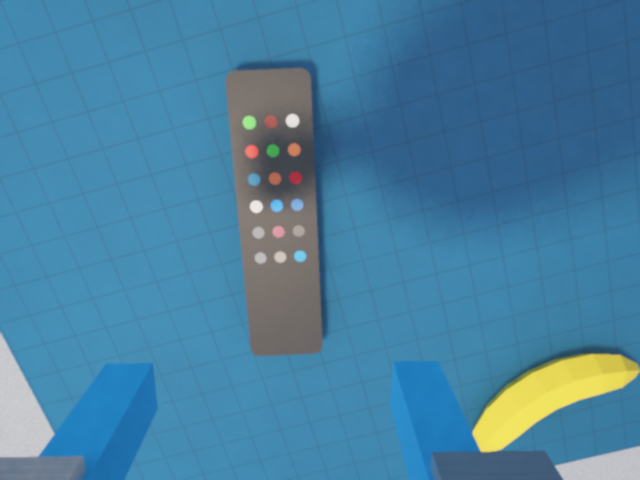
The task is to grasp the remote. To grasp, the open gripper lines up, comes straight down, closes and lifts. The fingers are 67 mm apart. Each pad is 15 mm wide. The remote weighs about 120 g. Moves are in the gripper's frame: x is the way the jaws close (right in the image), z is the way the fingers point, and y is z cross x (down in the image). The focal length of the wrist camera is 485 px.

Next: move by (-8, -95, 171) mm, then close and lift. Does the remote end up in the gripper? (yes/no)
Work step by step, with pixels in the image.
Open fingertips: (216, 59) and (336, 60)
Their height above the table: 5 mm
Way in: clear.
The fingers overlap it by 13 mm from their tips.
They only catch its edge, so the first finger pushes it aside.
Answer: no

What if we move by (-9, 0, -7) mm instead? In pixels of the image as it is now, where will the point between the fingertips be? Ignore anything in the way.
(238, 397)

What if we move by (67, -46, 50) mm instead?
(468, 189)

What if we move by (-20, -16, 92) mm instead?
(244, 234)

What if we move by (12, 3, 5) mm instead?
(315, 381)

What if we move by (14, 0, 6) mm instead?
(322, 372)

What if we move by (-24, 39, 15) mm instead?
(209, 459)
